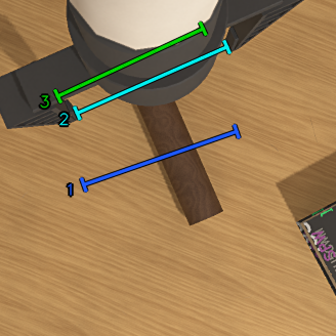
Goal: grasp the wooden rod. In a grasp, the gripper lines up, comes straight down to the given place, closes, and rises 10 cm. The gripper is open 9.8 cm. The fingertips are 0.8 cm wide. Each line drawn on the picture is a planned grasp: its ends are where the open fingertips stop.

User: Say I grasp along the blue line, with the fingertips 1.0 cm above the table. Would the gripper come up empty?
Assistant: No.
